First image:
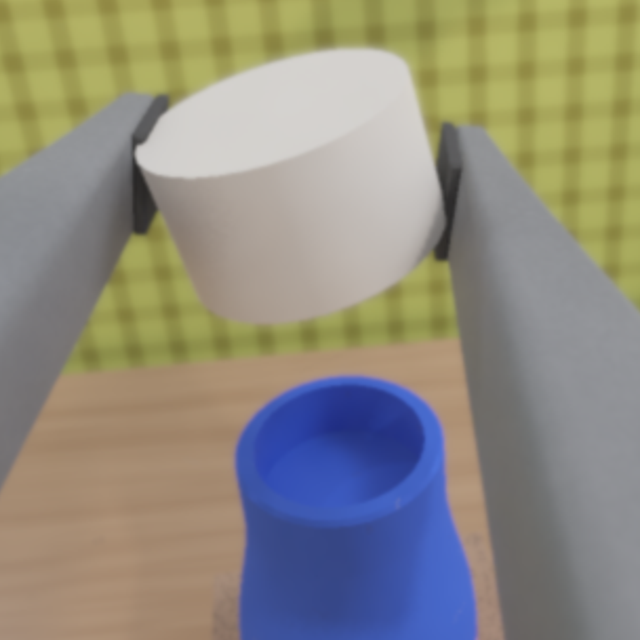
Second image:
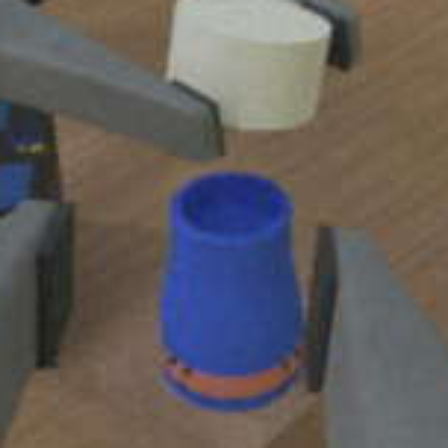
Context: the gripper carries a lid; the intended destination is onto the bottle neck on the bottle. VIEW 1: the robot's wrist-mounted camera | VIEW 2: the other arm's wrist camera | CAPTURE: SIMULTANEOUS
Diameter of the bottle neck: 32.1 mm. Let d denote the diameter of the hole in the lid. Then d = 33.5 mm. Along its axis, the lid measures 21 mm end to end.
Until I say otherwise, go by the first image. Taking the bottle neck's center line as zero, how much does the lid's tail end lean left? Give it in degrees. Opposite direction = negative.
11.3

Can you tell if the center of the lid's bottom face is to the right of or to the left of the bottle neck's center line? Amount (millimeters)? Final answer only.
right, 0.4 mm

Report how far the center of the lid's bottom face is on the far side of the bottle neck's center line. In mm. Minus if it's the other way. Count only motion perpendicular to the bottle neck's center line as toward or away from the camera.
3.2

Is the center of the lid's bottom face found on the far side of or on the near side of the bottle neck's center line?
far side

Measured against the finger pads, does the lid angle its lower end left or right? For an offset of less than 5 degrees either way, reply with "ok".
right
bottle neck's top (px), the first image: [339, 440]
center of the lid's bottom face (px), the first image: [319, 242]
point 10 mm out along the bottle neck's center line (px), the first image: [333, 389]
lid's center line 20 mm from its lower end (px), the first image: [275, 114]
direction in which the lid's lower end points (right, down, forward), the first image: [0.26, 0.86, 0.44]
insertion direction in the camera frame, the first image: [0.06, 0.89, 0.44]
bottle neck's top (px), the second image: [231, 204]
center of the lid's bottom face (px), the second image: [240, 98]
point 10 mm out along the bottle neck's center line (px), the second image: [231, 173]
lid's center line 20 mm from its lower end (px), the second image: [253, 20]
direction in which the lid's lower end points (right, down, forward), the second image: [-0.17, 0.83, 0.53]
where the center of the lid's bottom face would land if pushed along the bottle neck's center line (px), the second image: [239, 210]
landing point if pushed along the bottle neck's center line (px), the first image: [340, 426]
